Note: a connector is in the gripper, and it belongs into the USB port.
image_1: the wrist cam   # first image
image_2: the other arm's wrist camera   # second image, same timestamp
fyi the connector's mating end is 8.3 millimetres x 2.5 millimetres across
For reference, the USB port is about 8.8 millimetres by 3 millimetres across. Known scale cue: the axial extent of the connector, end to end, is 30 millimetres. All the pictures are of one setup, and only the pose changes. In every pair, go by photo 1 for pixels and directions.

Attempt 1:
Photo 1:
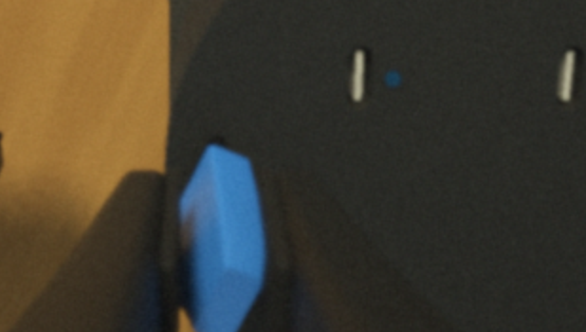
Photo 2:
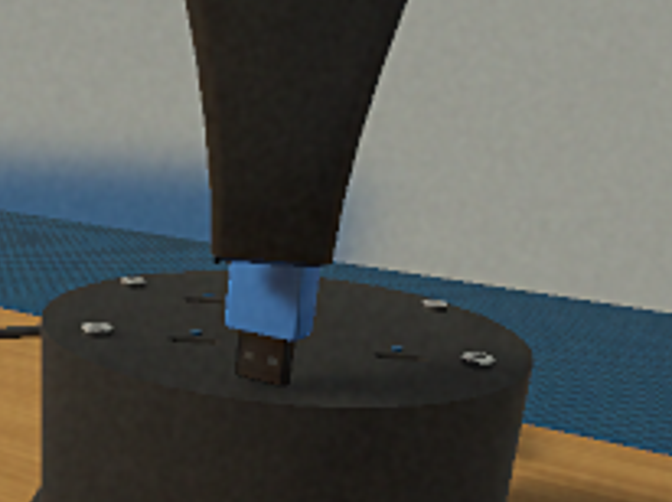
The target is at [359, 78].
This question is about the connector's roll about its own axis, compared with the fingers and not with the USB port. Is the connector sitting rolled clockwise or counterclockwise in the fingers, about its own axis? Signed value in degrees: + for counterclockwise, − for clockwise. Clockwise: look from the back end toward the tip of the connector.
-25
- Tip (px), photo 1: [207, 161]
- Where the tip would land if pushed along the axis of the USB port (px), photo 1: [207, 157]
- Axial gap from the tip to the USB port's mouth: 1 mm

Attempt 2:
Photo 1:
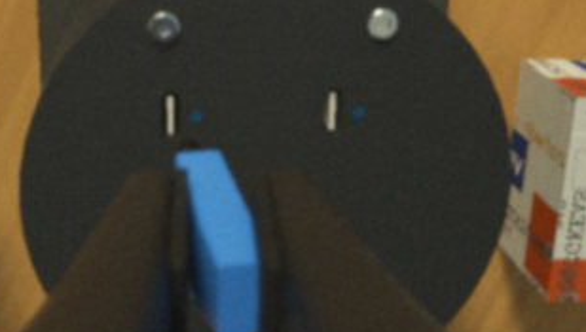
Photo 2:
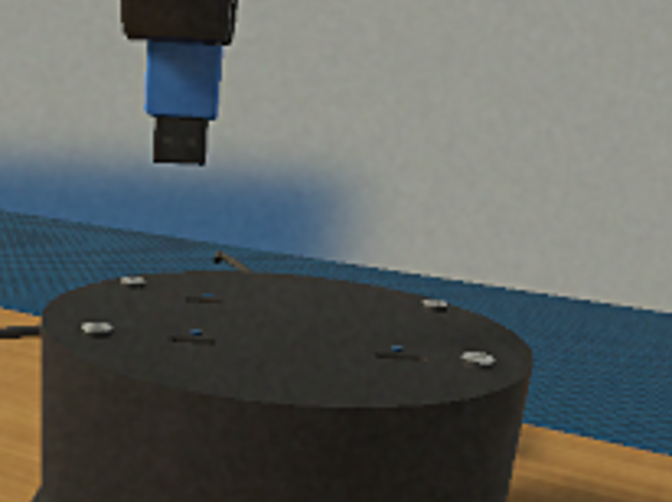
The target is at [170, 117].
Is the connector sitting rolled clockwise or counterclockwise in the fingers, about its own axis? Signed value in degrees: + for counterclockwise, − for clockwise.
0
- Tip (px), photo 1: [188, 167]
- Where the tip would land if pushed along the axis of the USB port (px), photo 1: [180, 94]
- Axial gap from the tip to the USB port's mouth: 28 mm

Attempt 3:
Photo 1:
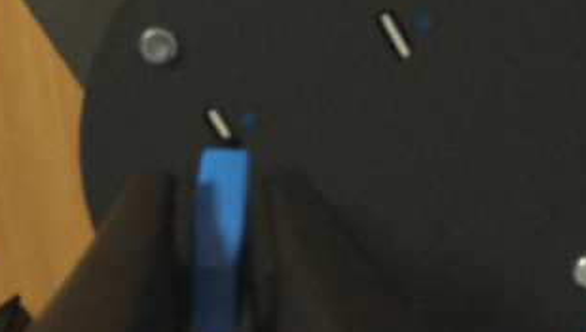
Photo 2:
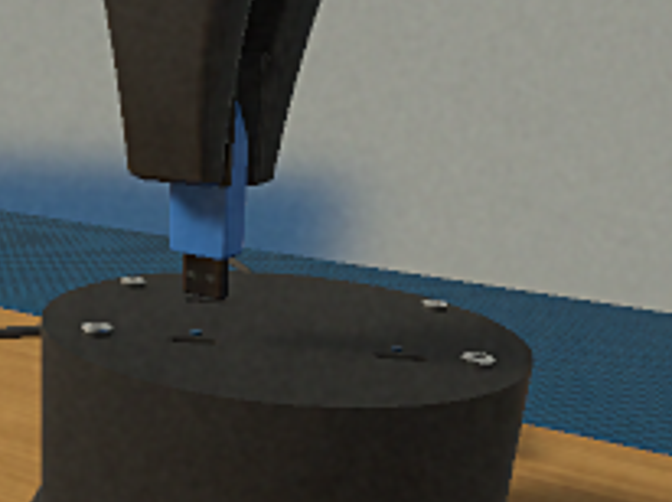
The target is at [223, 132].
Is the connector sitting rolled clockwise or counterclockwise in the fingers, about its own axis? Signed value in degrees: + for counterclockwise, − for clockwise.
0
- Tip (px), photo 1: [229, 163]
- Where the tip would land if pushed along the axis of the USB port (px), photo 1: [228, 139]
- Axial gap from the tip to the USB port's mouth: 8 mm

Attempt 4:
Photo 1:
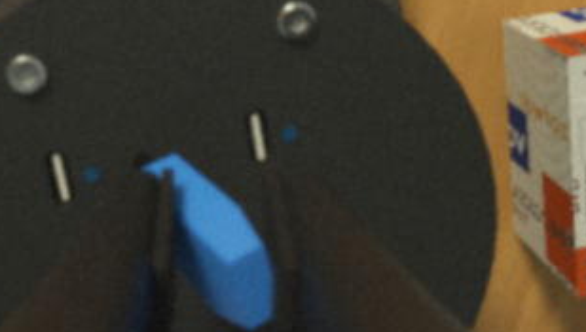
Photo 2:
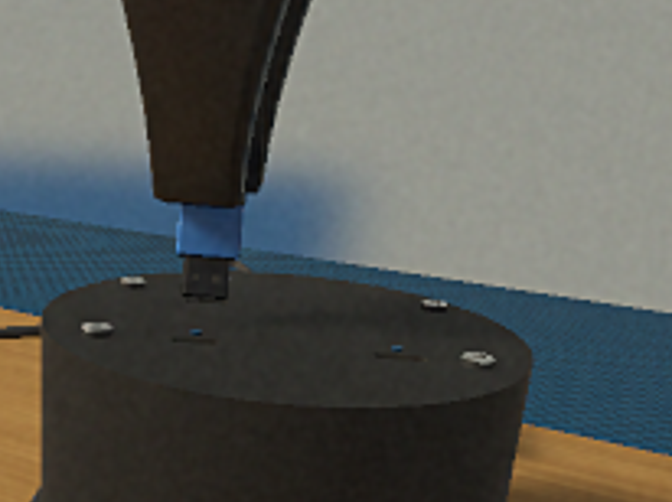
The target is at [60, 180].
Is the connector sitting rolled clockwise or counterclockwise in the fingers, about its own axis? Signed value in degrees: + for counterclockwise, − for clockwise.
16
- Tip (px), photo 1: [146, 180]
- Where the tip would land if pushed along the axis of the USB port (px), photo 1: [146, 165]
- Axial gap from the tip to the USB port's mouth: 5 mm
